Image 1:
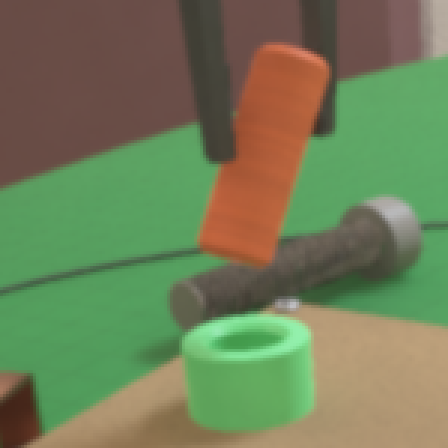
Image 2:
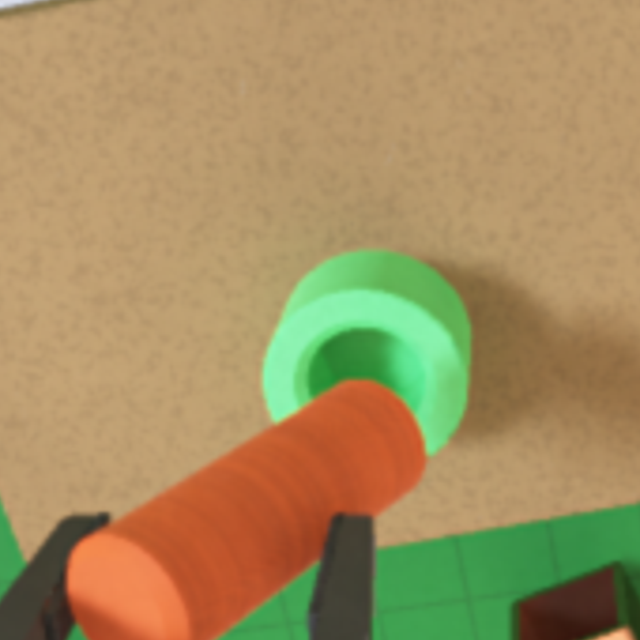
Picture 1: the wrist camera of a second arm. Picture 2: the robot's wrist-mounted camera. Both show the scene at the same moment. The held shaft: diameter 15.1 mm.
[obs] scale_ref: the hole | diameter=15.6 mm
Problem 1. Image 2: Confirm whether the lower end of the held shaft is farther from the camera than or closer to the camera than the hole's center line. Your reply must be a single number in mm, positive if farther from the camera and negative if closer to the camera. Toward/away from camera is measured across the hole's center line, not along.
-3

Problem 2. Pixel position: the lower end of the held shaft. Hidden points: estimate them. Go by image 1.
[231, 260]

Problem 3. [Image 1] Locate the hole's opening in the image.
[245, 336]

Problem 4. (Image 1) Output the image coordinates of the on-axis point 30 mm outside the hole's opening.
[232, 196]

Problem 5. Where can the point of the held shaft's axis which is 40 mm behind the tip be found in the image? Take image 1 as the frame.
[289, 72]

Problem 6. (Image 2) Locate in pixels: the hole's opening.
[365, 386]

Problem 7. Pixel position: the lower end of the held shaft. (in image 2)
[379, 434]

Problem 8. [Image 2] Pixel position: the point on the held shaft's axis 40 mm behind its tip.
[144, 595]

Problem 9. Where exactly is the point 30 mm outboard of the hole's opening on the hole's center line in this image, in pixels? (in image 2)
[337, 499]

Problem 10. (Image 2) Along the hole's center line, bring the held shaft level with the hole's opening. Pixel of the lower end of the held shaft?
[392, 372]

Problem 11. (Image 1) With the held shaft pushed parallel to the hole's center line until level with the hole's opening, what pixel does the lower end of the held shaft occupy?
[239, 343]
